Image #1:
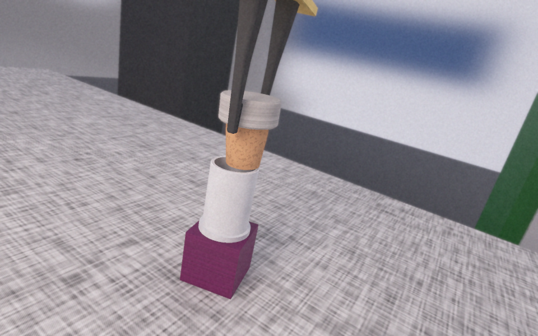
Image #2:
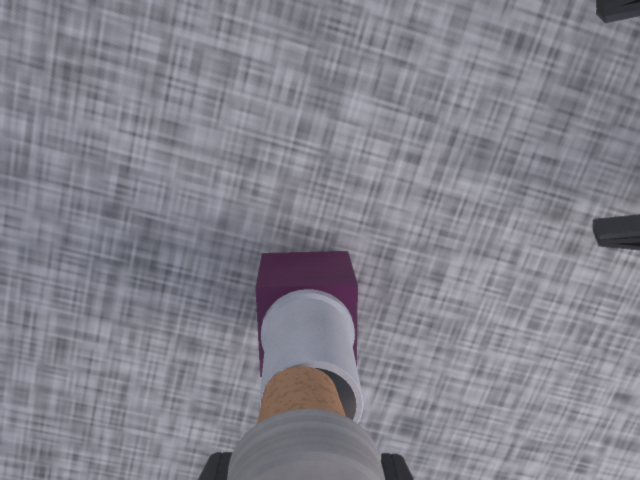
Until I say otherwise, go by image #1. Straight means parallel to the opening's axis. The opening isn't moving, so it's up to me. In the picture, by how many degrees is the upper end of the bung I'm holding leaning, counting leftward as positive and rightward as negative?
2.5°

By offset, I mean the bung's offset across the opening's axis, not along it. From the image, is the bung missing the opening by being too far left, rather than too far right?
No

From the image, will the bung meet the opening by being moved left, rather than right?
Yes

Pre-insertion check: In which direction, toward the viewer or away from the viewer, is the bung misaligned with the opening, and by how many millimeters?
Away from the viewer, 1.9 mm

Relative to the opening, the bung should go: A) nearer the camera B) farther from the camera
A

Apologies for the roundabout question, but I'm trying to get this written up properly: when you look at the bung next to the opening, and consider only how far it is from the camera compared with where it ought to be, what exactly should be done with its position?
Move it closer to the camera
